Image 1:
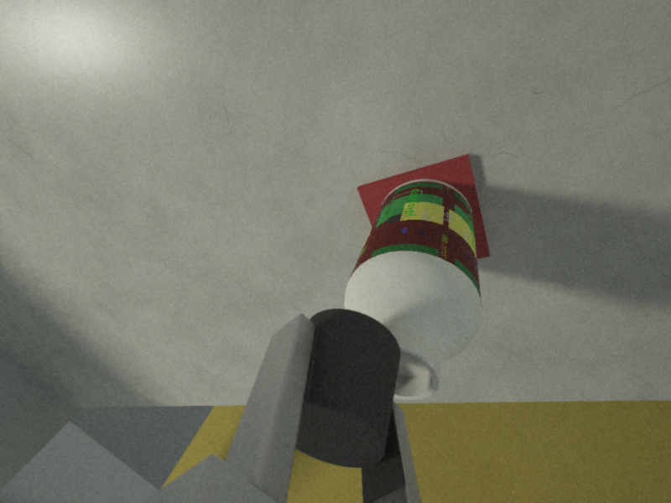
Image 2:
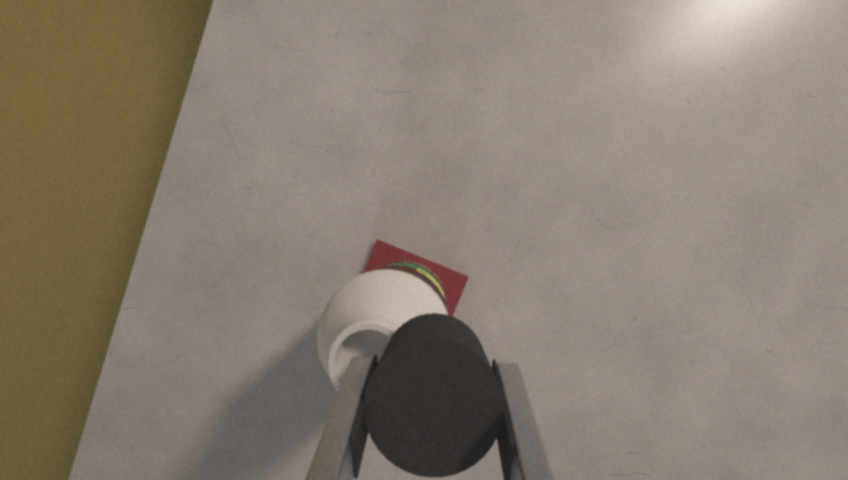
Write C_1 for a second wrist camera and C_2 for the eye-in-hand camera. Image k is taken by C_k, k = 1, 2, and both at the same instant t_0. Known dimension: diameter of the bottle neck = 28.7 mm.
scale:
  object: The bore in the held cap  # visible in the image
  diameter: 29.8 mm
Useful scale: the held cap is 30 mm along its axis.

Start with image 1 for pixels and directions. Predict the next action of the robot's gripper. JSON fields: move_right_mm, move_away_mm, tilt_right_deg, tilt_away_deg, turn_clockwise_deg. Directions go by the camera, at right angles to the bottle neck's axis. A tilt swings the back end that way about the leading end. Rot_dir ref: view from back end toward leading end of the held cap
{"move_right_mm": 18.2, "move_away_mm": 13.2, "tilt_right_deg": 0, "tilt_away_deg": 0, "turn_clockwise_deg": 0}
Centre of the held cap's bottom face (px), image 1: (350, 344)
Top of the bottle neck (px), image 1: (398, 376)
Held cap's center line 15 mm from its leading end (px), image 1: (338, 383)
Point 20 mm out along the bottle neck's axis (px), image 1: (389, 431)
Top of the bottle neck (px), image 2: (368, 364)
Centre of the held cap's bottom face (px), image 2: (434, 363)
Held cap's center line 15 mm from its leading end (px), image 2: (433, 382)
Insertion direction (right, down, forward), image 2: [0.03, 0.00, 1.00]
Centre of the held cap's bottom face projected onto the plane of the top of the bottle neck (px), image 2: (434, 360)
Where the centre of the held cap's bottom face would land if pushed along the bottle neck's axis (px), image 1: (353, 337)
